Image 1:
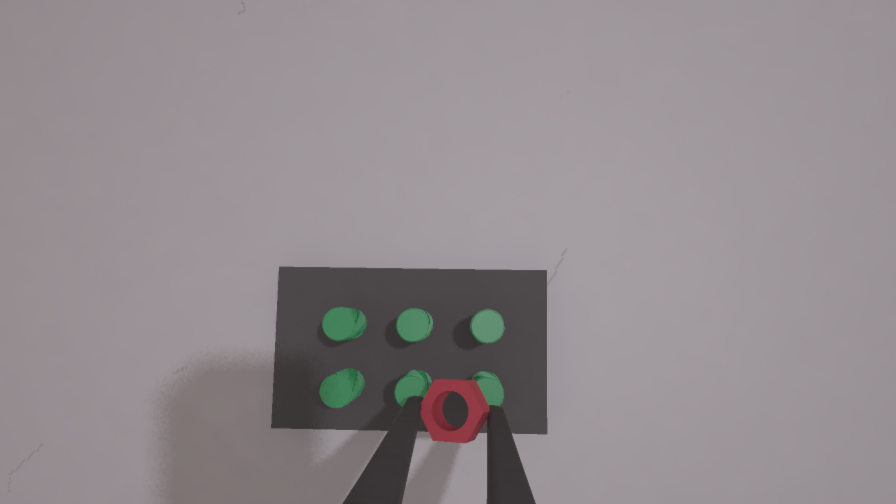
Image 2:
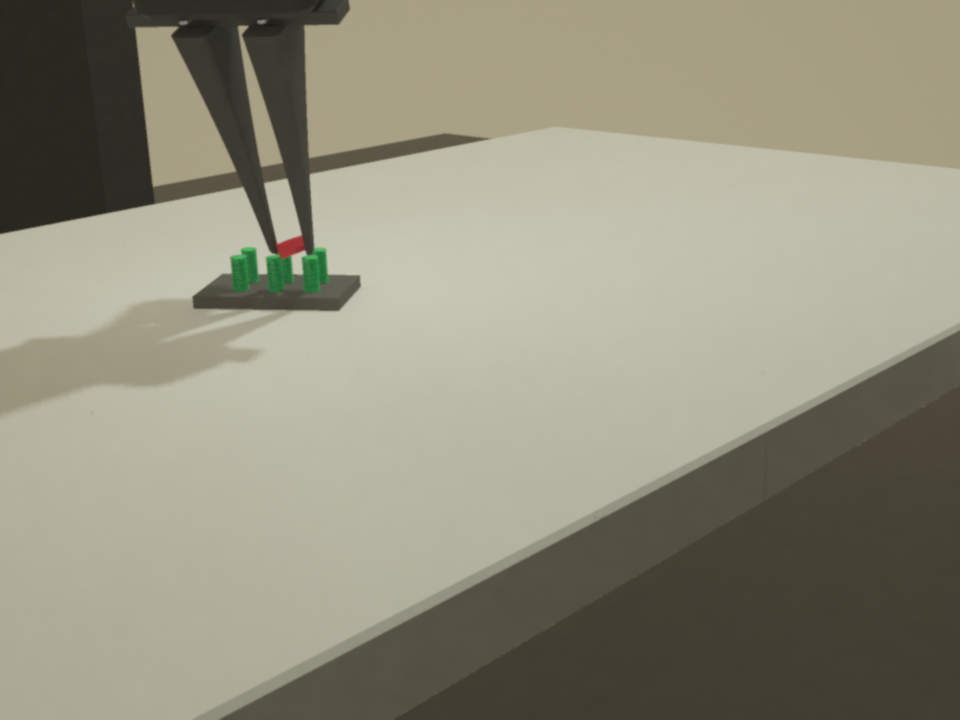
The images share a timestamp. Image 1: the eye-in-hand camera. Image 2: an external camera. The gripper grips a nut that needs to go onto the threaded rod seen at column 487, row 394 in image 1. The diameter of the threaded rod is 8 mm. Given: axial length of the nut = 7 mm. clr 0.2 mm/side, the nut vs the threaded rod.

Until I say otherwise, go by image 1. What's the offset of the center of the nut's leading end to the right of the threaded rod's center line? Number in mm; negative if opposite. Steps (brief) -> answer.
Leading end at [459, 408], threaded rod at [487, 394]
Gap along the axis ≈ 2.3 mm
Pushed straight on, it lands at [460, 407]
Its miss has a component of 27.1 px to the left
Scale that way ≈ 4.39 px/mm
Offset = 27.1 / 4.39 = 6.2 mm
Final answer: -6.2

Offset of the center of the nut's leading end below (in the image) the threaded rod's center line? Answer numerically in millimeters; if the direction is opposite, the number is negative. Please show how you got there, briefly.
Leading end at [459, 408], threaded rod at [487, 394]
Gap along the axis ≈ 2.3 mm
Pushed straight on, it lands at [460, 407]
Its miss has a component of 13.1 px toward the bottom of the picture
Scale that way ≈ 4.48 px/mm
Offset = 13.1 / 4.48 = 2.9 mm
Final answer: 2.9
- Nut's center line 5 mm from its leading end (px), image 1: [452, 410]
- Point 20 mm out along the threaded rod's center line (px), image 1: [490, 407]
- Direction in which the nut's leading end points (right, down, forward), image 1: [0.33, 0.18, 0.92]
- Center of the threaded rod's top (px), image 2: [309, 256]
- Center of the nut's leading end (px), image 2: [294, 253]
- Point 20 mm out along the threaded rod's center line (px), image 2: [306, 214]
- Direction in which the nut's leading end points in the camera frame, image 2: [0.32, 0.93, 0.18]
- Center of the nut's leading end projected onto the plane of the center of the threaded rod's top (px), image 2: [294, 258]

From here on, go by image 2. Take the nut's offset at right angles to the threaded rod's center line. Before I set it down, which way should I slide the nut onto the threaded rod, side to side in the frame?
Right

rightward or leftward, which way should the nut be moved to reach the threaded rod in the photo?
rightward

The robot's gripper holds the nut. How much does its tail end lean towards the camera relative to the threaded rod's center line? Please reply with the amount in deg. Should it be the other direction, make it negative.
-10

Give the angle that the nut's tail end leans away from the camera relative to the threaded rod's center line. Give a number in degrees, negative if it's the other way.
10
